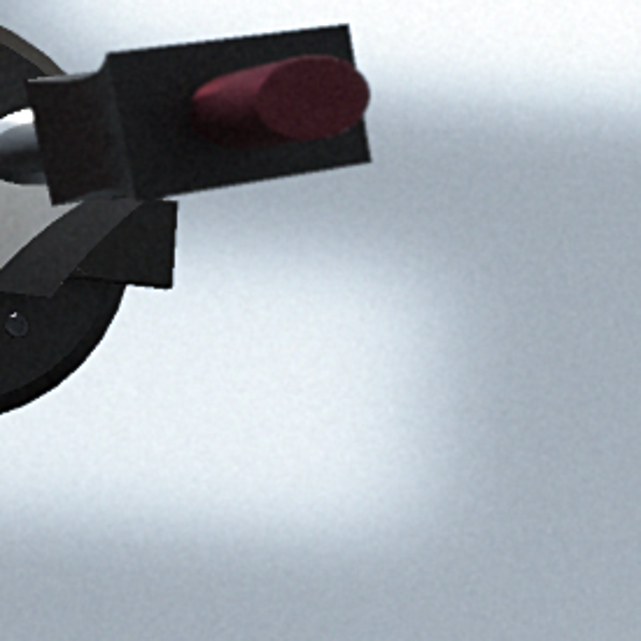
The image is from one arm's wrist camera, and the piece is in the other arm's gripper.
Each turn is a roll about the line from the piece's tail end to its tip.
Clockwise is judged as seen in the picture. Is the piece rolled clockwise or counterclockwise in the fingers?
counterclockwise
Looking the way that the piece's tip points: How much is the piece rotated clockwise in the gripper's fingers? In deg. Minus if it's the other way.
17
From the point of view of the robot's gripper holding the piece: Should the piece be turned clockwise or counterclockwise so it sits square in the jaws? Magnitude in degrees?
counterclockwise, 17°
